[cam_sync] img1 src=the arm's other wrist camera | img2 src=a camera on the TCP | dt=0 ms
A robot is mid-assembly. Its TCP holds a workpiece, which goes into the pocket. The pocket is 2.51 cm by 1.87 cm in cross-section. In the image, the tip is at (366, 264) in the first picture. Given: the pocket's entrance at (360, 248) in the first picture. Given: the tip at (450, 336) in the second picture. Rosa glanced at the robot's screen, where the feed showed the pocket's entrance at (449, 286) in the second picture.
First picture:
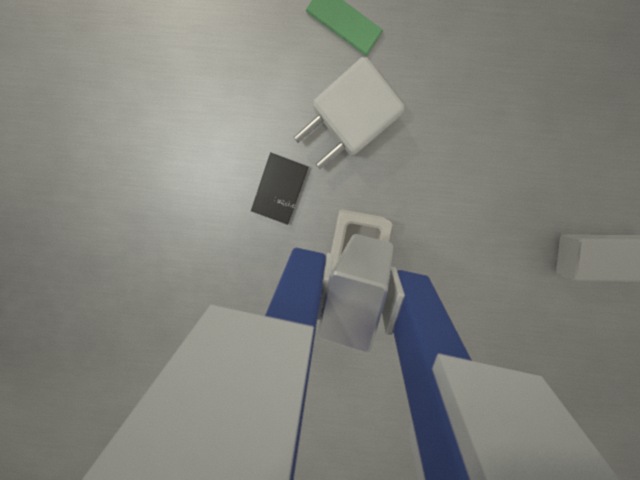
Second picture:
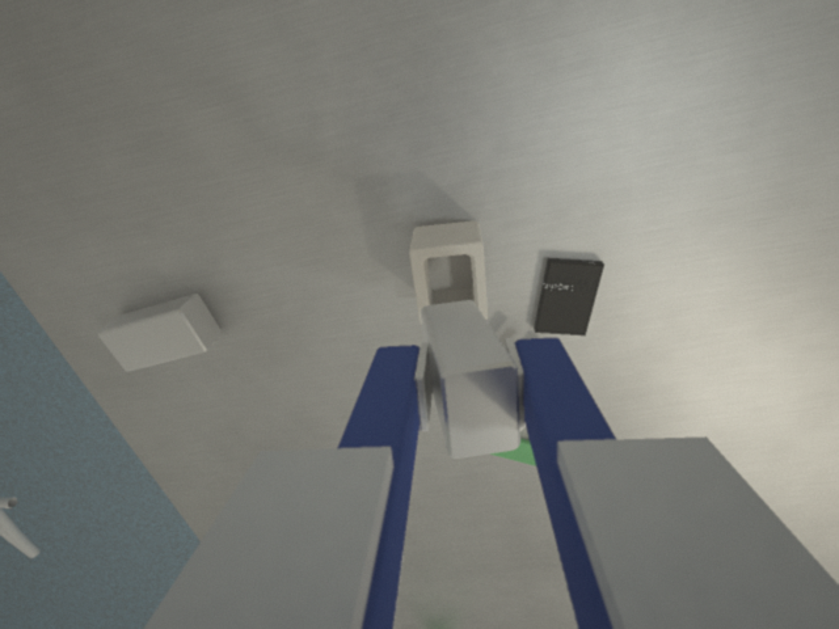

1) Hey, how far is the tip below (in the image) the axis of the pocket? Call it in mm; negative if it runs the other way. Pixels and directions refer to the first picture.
-0.1
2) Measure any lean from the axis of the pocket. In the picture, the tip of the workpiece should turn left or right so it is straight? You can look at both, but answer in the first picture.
left
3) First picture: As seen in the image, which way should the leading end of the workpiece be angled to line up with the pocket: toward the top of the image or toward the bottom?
bottom
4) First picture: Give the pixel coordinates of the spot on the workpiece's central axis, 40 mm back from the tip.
(353, 304)
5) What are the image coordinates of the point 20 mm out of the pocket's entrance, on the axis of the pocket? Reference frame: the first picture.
(363, 256)
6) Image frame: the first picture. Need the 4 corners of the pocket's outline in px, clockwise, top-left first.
(347, 222), (382, 229), (372, 274), (338, 268)
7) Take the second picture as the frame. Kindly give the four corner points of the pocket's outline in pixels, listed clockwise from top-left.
(422, 259), (471, 255), (475, 311), (430, 315)
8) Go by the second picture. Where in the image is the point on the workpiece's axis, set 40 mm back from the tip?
(476, 399)
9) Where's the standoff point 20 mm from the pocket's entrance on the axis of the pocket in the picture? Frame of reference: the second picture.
(450, 311)
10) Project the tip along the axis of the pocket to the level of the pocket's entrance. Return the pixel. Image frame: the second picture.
(449, 286)
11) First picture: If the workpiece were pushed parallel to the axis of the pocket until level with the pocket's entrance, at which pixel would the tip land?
(360, 248)
